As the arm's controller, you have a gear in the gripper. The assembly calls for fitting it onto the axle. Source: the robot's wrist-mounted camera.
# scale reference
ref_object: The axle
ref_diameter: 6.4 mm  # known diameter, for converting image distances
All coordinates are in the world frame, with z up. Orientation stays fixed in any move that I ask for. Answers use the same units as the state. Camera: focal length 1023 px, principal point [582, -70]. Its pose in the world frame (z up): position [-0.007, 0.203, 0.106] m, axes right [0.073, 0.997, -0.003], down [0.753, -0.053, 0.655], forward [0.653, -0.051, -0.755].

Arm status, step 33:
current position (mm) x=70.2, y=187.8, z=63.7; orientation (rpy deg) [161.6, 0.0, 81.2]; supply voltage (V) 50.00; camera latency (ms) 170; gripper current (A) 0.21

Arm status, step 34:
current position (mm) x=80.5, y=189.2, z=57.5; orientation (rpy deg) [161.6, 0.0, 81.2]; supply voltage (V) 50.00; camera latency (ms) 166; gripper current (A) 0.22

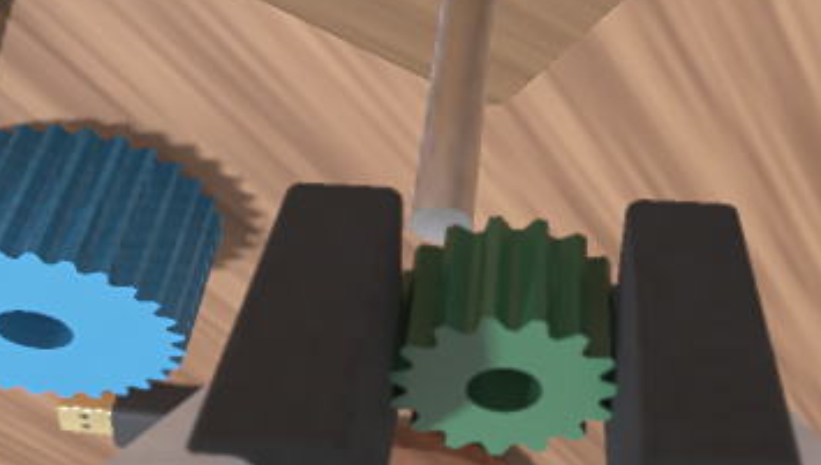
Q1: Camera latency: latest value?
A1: 166 ms

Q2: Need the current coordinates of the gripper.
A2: x=80.5, y=189.2, z=57.5

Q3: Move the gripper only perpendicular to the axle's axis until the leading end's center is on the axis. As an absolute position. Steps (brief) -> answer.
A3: Now at x=80.5, y=189.2, z=57.5
Move by x=-1.4, y=-7.0, z=0.0
x: 80.5 - 1.4 = 79.1
y: 189.2 - 7.0 = 182.2
z: 57.5 + 0.0 = 57.5
Answer: x=79.1, y=182.2, z=57.5

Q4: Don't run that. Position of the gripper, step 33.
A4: x=70.2, y=187.8, z=63.7

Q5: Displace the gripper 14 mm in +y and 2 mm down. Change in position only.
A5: x=0.0, y=14.0, z=-2.0
